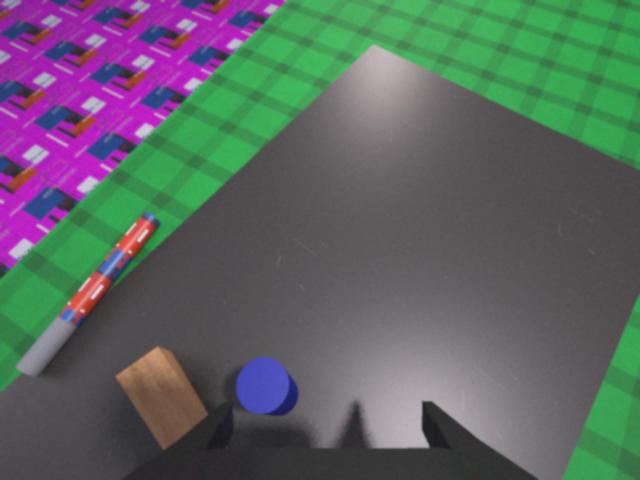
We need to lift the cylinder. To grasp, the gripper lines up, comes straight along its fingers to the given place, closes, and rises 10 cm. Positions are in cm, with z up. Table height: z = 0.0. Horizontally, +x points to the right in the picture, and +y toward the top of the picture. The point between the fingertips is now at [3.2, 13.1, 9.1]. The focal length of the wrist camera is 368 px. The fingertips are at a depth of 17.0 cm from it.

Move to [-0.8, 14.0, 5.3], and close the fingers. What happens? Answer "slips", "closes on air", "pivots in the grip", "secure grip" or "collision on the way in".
secure grip

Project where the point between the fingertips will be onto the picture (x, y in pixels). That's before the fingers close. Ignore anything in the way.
[255, 398]

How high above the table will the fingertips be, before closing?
5.3 cm
